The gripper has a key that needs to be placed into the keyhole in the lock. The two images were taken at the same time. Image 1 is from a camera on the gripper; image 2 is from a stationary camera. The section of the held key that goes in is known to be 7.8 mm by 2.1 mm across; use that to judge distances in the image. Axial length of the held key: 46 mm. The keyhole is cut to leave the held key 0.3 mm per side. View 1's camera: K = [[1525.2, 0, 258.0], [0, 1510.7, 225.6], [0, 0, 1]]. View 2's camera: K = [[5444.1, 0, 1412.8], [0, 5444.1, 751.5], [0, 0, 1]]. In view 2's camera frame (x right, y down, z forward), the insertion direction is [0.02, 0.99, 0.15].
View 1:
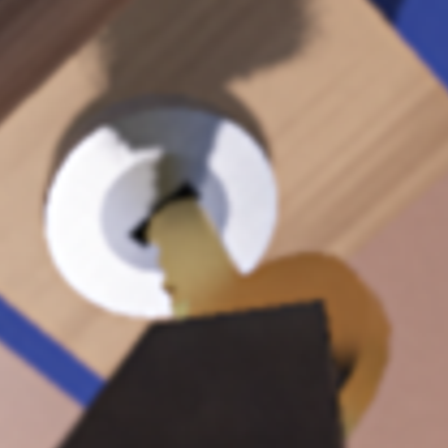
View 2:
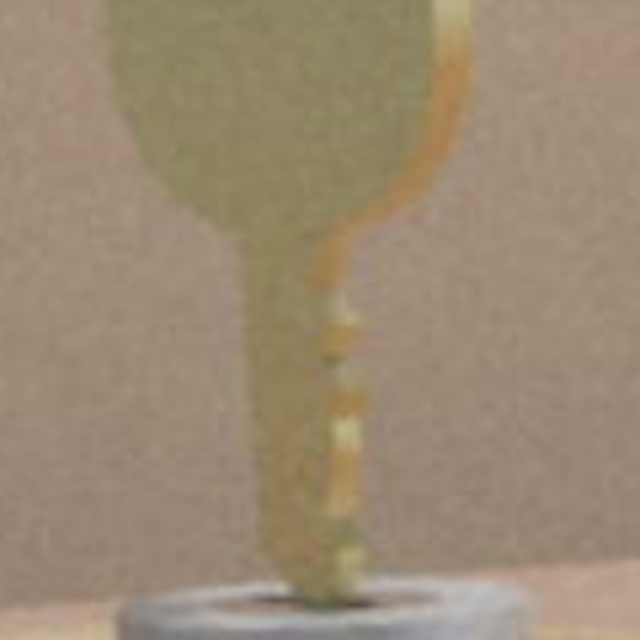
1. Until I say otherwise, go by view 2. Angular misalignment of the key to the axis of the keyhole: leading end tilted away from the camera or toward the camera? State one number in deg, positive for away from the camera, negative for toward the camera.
-1.0

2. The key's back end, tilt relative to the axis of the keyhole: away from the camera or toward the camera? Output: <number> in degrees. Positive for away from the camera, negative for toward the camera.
1.0

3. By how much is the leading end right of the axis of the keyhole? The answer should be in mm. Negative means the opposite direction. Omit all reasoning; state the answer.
0.2
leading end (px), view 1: (165, 217)
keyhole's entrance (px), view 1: (164, 214)
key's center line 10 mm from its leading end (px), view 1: (187, 260)
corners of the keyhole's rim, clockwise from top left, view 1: (125, 234), (185, 179), (203, 195), (143, 249)
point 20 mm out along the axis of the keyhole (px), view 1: (206, 309)
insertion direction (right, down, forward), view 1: [-0.24, -0.44, 0.86]
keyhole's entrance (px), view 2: (322, 602)
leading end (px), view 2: (325, 599)
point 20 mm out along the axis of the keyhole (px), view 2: (305, 259)
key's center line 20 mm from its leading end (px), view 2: (301, 255)
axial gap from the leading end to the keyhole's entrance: 0.2 mm
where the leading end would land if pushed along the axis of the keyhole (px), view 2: (325, 602)
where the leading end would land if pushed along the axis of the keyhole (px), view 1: (165, 216)

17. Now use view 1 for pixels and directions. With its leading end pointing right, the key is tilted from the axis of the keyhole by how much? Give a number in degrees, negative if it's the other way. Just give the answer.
-1.5
